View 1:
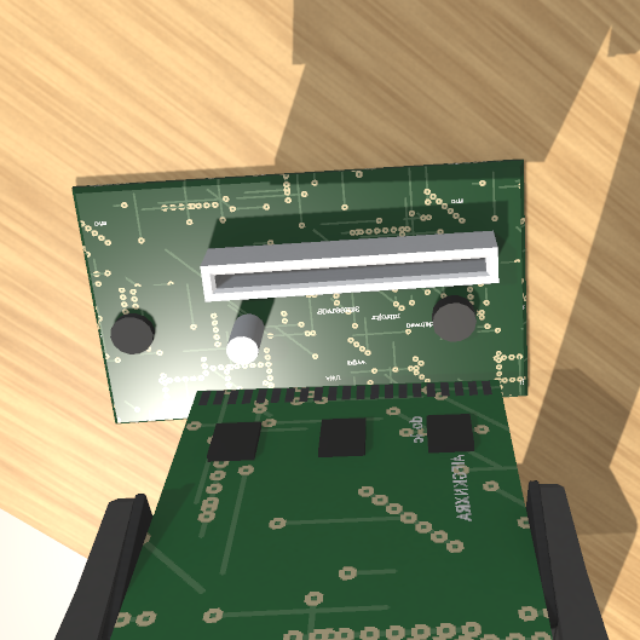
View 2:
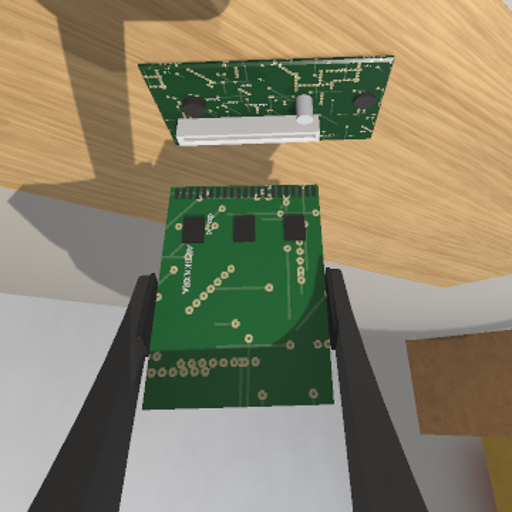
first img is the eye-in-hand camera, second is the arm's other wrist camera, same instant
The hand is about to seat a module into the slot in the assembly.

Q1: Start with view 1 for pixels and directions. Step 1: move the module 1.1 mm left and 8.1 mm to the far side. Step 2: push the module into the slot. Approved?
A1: Not yet. That move goes the wrong way. Roll the module 2° counterclockwise, as seen from its back end. Move the module 1.1 mm left and 8.1 mm to the near side. Then push it straight in.
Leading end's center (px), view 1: (349, 389)
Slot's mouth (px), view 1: (351, 274)
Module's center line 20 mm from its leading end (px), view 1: (343, 476)
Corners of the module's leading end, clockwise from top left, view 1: (199, 389), (497, 379), (497, 388), (200, 399)
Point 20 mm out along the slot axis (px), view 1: (346, 334)
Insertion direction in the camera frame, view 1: [-0.05, -0.32, 0.94]
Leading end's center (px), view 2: (244, 186)
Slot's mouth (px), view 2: (248, 139)
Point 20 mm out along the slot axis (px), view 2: (247, 193)
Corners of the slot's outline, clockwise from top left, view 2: (183, 139), (313, 135), (313, 138), (184, 142)
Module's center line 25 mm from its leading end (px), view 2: (242, 273)
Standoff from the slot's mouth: 21.3 mm
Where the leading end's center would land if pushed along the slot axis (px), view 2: (246, 126)
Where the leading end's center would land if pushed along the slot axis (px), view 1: (354, 319)
